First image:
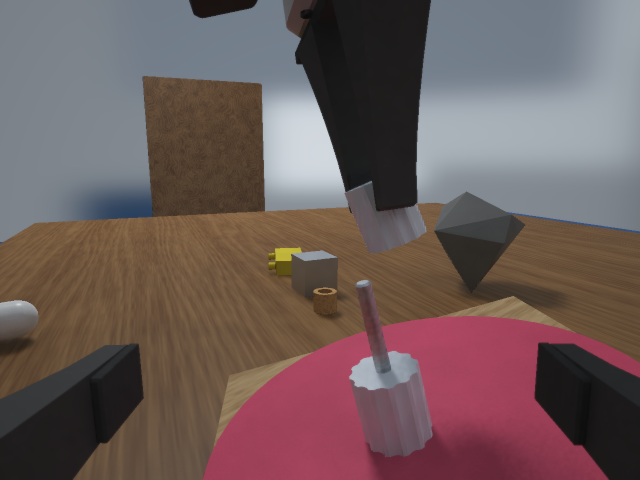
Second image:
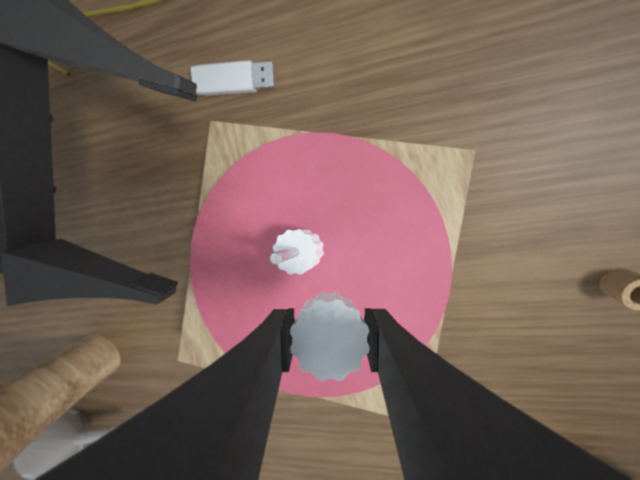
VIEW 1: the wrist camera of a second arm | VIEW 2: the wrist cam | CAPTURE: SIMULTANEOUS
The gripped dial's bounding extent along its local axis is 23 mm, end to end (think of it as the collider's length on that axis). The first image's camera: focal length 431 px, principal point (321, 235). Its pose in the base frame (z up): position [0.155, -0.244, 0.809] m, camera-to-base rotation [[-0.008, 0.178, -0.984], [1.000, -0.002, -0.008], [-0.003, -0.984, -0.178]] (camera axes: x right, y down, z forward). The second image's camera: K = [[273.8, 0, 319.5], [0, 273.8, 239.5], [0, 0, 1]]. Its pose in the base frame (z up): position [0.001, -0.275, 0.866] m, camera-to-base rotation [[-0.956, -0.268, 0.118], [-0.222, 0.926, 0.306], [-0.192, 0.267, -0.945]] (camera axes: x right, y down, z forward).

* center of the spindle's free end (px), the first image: (362, 282)
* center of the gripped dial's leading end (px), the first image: (397, 240)
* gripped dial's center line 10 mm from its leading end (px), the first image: (387, 215)
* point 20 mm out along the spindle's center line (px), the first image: (347, 219)
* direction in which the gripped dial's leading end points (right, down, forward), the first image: [0.39, 0.92, 0.10]
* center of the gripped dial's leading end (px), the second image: (329, 322)
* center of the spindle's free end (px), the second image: (275, 258)
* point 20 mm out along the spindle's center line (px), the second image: (254, 264)
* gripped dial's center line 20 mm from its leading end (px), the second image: (329, 336)
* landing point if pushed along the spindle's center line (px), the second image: (330, 319)
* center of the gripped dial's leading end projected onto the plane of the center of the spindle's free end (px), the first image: (399, 249)

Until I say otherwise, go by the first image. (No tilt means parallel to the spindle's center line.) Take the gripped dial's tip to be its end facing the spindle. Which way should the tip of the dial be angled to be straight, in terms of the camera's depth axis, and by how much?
Away from the camera, 4°

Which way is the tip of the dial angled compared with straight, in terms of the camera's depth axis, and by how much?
Toward the camera, 4°

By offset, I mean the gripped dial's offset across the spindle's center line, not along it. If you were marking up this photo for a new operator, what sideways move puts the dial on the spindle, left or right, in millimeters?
Left, 14.2 mm

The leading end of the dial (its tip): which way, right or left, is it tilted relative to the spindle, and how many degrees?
Right, 9°

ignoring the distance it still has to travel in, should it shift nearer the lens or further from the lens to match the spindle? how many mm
nearer the lens, 27.9 mm

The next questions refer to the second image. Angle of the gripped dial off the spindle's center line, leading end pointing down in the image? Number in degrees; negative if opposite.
7

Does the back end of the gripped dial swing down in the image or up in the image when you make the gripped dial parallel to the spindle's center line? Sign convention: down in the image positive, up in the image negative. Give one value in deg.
7
